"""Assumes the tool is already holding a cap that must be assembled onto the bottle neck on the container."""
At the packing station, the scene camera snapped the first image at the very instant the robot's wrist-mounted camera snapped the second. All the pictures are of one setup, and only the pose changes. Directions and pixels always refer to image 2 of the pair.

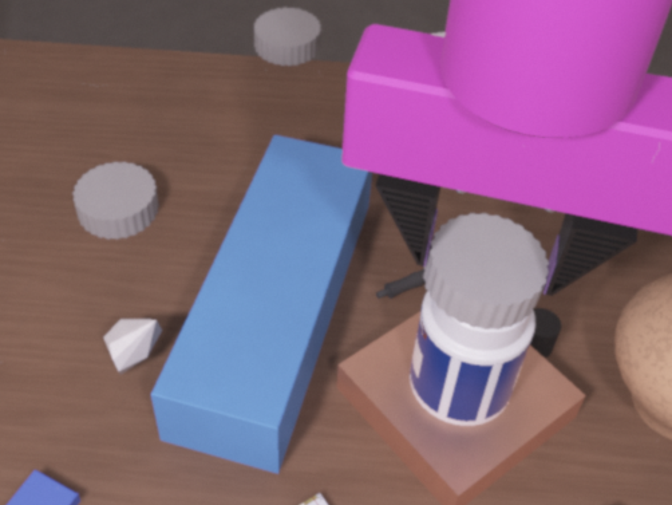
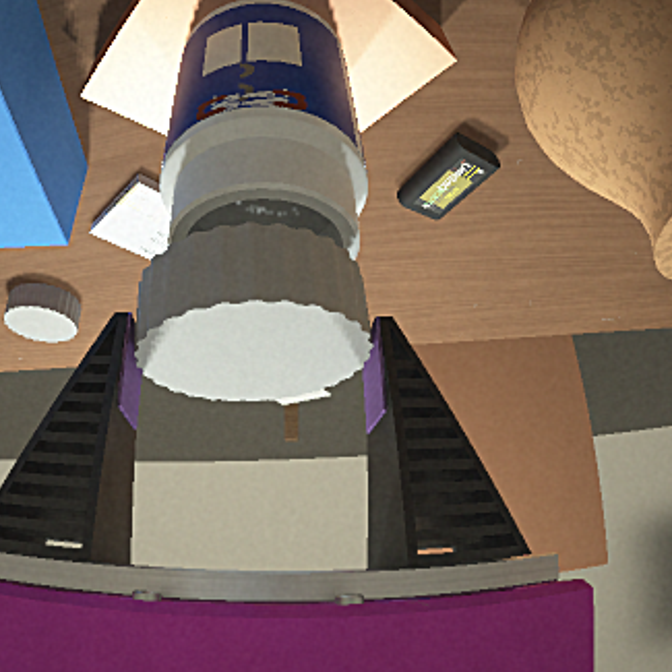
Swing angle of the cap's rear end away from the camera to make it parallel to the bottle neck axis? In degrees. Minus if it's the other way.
0
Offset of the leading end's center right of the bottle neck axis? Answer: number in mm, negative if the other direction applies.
-3
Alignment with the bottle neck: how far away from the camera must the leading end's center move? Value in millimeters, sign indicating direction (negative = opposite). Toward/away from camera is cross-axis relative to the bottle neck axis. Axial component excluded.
-3
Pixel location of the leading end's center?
(251, 292)
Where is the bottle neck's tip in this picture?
(263, 251)

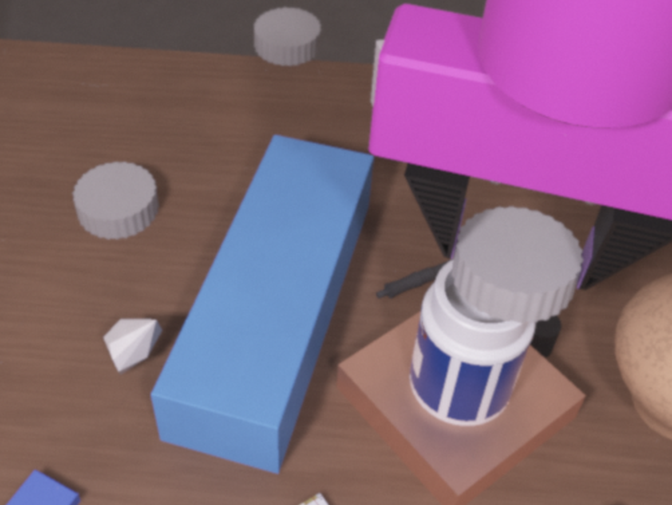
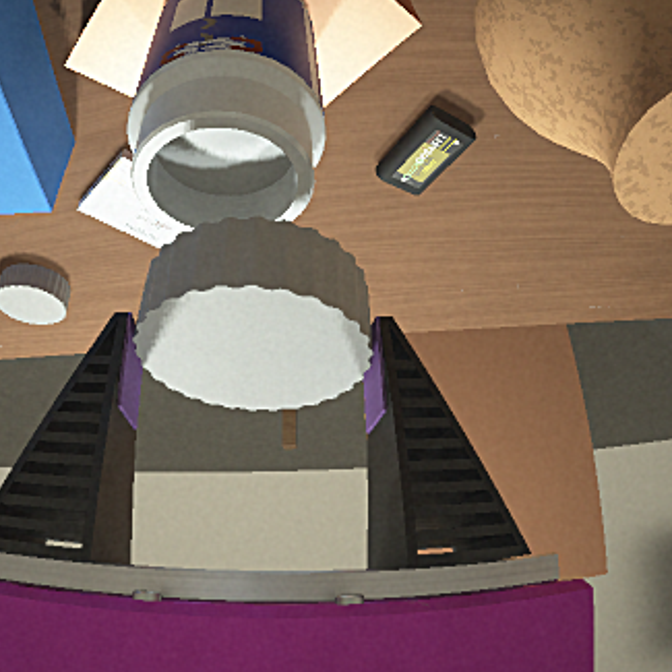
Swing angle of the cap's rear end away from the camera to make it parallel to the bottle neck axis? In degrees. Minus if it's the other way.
+4
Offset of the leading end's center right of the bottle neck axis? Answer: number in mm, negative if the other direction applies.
+10
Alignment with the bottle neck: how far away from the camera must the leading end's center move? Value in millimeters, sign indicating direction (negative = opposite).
-10
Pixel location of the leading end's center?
(256, 295)
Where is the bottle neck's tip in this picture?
(221, 185)

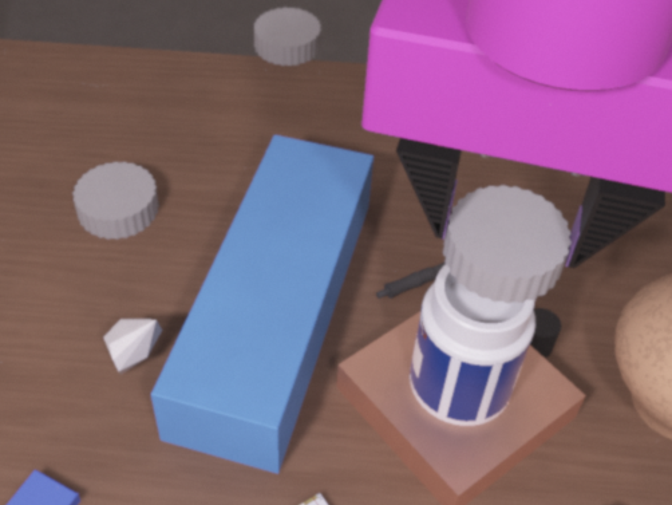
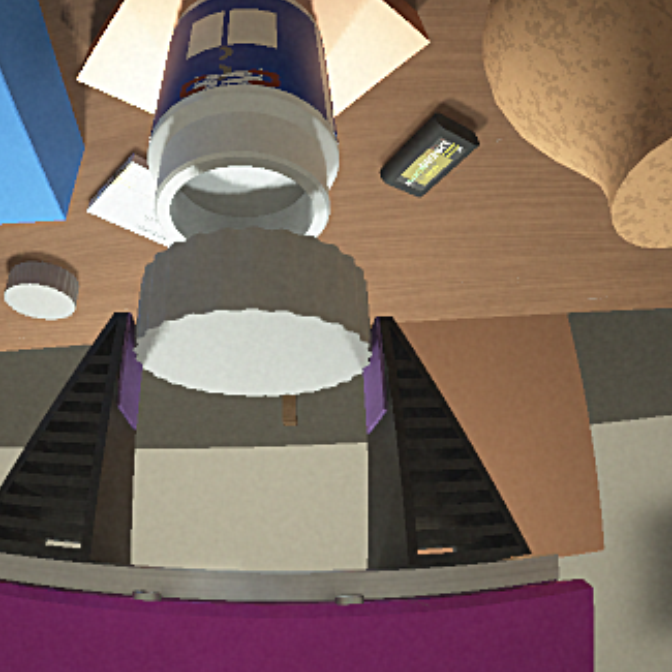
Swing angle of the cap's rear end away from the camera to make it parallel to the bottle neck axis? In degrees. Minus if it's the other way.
-2
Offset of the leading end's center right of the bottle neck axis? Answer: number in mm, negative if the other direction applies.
+3
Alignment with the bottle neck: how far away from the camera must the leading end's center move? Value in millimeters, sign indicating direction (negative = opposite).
+2
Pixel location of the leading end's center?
(254, 291)
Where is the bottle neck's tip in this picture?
(241, 215)

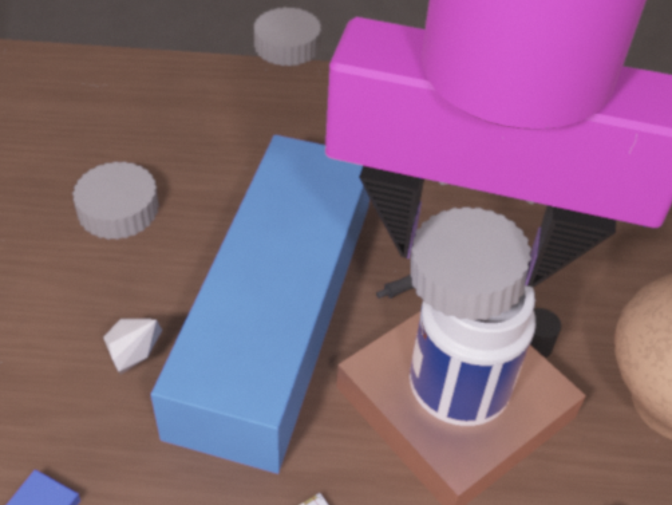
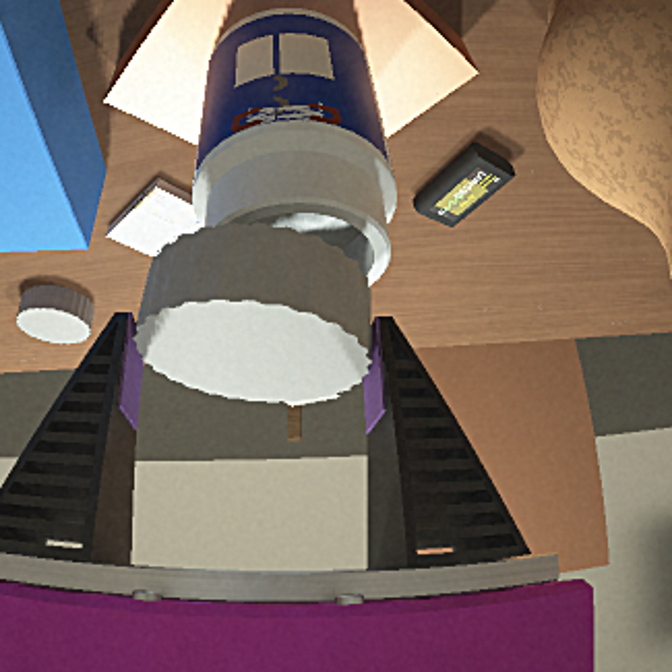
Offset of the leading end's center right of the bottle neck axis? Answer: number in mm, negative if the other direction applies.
-9
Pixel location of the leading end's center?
(259, 292)
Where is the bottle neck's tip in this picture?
(297, 262)

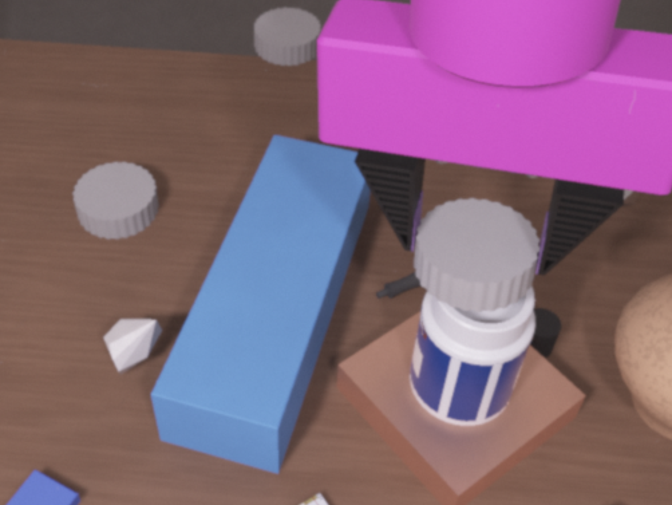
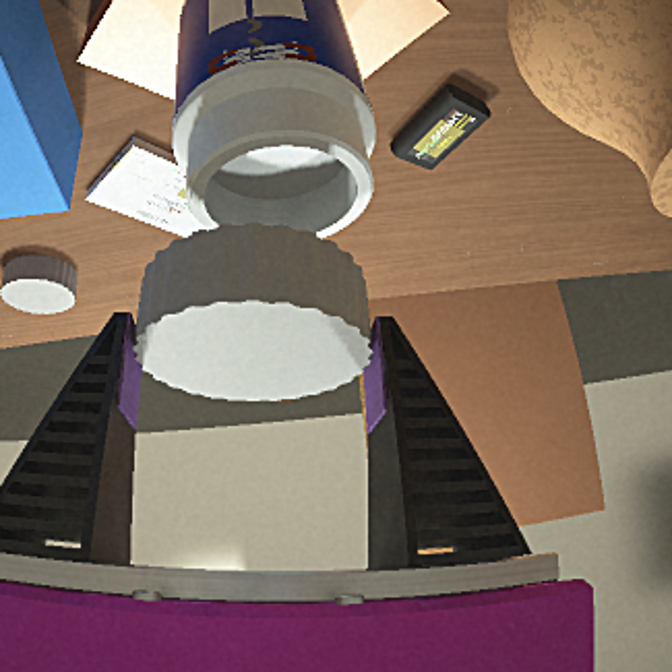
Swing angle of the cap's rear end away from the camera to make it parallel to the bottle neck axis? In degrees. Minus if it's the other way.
+4
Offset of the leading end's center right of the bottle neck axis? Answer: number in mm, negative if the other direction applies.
-8
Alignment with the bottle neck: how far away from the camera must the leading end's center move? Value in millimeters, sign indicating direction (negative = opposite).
-6
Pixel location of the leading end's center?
(253, 292)
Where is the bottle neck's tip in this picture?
(281, 198)

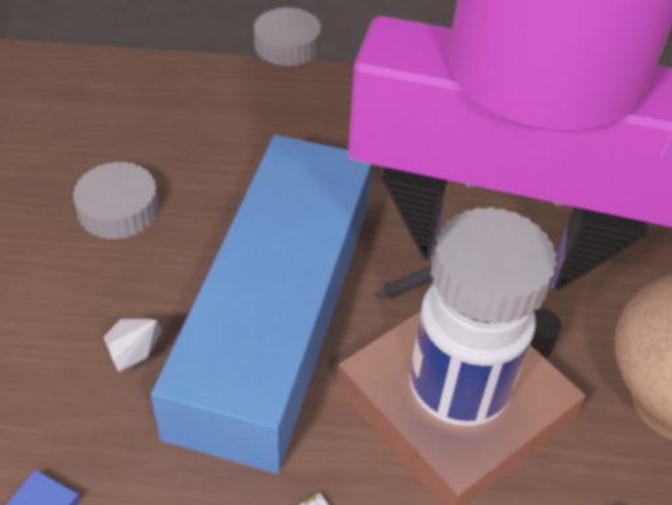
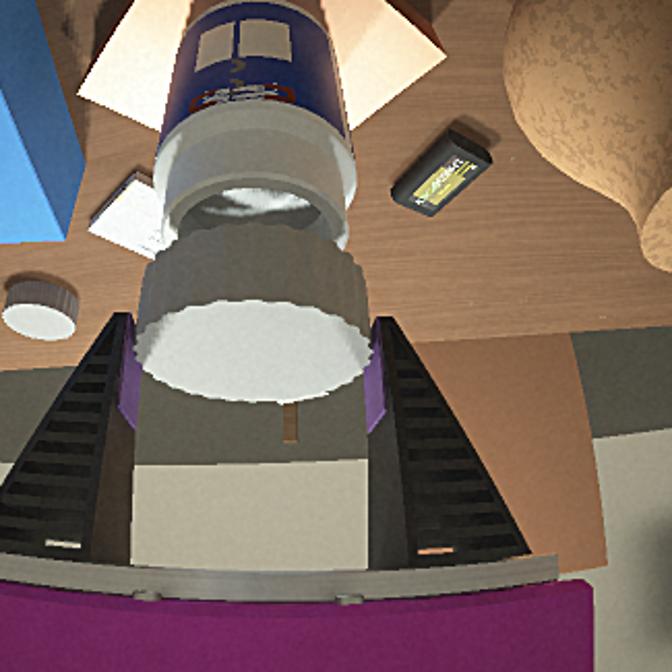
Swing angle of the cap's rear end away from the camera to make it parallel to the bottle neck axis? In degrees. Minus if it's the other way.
0
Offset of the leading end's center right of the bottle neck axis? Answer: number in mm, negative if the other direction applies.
0
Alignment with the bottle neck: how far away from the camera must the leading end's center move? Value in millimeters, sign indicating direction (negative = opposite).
-3
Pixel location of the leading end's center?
(254, 292)
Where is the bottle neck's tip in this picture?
(254, 240)
